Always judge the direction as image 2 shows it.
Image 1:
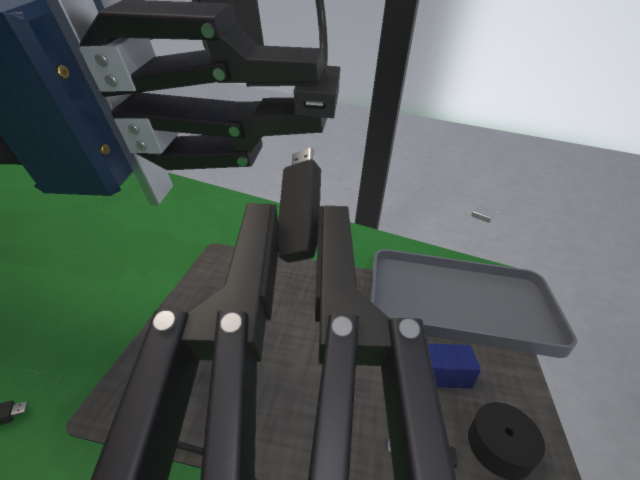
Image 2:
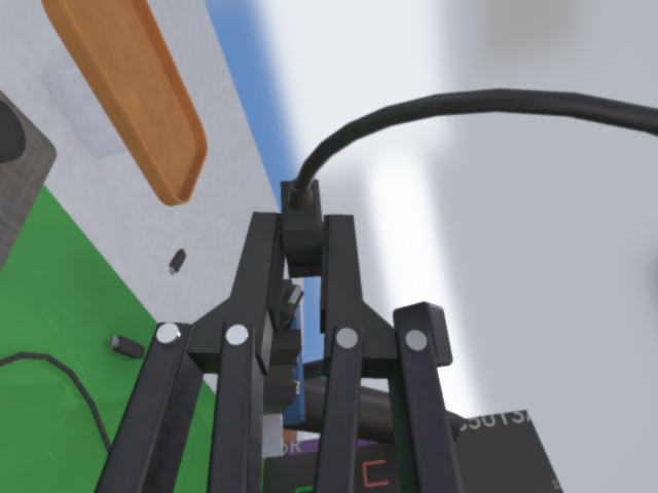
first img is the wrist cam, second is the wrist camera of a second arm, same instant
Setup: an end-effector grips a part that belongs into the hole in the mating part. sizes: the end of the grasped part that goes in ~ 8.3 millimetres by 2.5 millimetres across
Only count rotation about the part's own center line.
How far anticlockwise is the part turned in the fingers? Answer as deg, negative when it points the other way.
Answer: -28

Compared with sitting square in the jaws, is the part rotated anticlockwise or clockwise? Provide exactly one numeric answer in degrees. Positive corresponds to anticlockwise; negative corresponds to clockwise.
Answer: -28
